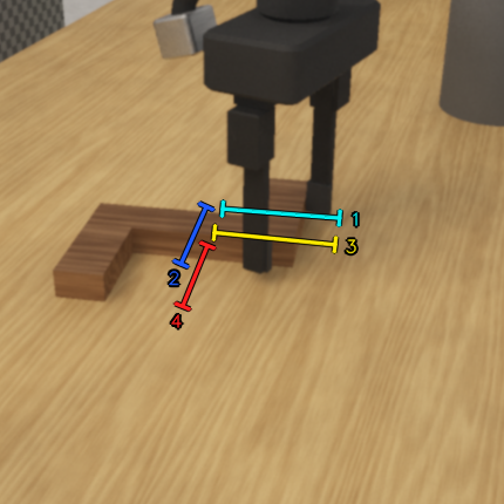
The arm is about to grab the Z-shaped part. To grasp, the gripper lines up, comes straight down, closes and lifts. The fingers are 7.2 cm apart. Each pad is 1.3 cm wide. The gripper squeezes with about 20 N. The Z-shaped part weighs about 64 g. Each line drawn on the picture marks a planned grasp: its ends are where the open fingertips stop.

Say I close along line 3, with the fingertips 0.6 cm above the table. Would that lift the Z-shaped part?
No
